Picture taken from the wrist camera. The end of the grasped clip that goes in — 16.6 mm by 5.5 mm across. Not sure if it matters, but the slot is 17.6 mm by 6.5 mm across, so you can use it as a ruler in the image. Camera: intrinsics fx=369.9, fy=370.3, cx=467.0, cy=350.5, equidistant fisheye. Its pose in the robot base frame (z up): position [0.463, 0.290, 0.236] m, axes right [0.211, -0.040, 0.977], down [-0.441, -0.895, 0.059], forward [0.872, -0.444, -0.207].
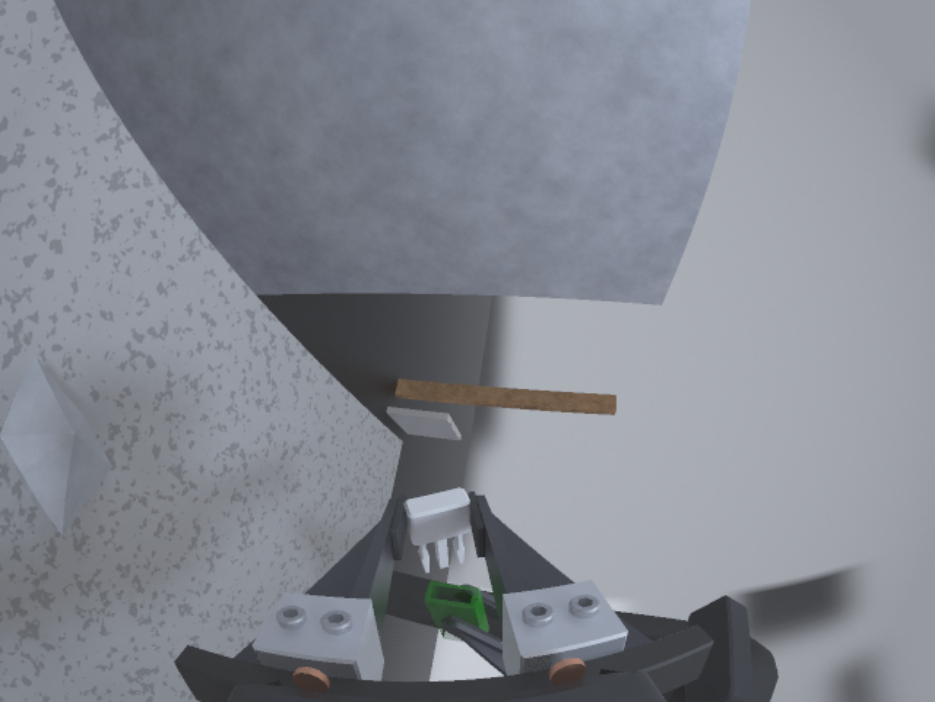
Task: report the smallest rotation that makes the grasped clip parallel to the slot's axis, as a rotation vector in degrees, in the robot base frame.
[-6, 0, 2]
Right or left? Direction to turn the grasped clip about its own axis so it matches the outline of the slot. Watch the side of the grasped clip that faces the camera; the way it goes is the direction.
left
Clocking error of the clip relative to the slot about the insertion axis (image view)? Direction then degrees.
CCW 32 deg
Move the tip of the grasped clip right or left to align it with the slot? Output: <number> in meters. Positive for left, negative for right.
0.001
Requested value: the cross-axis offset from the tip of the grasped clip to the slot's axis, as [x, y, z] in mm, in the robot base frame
[-2.3, 0.0, 0.3]
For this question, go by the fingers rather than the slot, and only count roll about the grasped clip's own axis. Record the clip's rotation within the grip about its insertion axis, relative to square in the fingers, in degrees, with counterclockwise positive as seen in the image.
+15°
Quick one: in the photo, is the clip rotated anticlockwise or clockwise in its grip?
It's rotated anticlockwise in its grip.
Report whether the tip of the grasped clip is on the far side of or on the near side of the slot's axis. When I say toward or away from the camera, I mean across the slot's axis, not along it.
far side
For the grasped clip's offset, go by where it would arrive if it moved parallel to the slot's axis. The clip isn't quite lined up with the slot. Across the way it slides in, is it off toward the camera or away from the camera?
away
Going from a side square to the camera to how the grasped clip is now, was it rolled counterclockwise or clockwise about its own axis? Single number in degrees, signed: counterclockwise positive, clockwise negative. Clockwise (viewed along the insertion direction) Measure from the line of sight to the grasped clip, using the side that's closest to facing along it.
13
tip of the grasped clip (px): (442, 562)
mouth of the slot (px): (451, 594)
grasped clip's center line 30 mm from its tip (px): (437, 514)
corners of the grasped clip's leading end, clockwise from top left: (421, 562), (458, 552), (463, 563), (425, 573)
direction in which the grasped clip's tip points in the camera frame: [0.01, 0.91, 0.41]
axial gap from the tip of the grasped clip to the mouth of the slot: 0.023 m
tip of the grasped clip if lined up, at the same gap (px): (442, 567)
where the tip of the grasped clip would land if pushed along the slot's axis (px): (452, 589)
